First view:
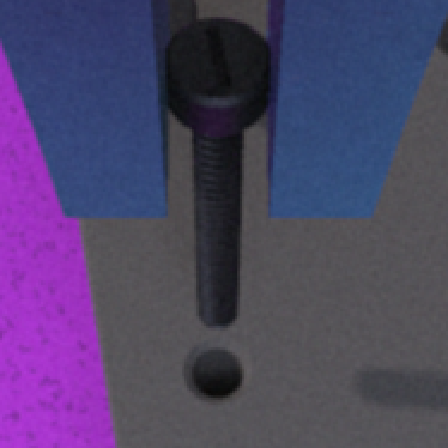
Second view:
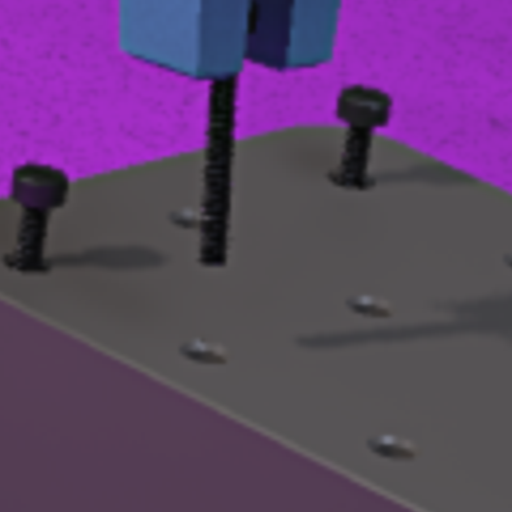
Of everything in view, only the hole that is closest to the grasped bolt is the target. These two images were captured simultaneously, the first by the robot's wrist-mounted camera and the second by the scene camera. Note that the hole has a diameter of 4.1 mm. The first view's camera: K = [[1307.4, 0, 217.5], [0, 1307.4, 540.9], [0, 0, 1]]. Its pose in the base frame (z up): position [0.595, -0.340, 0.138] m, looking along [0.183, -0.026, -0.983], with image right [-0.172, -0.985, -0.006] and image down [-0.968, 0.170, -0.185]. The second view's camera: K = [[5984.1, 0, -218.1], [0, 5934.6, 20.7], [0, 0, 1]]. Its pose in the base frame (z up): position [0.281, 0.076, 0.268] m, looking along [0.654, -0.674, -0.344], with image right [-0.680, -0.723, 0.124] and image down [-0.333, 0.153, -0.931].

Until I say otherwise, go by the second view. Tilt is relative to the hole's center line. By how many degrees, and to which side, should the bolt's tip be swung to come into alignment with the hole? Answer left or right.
5.5 degrees, left
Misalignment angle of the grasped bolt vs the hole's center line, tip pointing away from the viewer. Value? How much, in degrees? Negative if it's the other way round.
-6.9
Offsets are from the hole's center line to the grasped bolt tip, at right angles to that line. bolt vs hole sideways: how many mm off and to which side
0.8 mm, left
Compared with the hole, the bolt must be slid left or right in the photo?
Right
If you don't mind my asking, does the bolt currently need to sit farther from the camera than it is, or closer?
closer
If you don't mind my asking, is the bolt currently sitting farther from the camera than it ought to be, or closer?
farther
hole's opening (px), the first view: [217, 370]
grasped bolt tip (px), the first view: [218, 312]
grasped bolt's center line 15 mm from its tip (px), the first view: [218, 187]
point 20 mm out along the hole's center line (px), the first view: [215, 270]
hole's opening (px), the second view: [206, 352]
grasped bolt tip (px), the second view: [212, 263]
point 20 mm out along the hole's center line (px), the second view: [236, 166]
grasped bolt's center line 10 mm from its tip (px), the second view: [218, 164]
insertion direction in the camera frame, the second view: [-0.12, 0.93, 0.34]
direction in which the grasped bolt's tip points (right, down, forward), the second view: [-0.04, 0.97, 0.22]
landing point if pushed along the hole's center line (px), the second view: [198, 347]
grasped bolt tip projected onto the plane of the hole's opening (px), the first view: [218, 354]
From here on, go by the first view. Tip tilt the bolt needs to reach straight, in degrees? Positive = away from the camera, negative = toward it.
+8.8°
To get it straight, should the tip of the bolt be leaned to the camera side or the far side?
Lean it 8.8° to the far side.
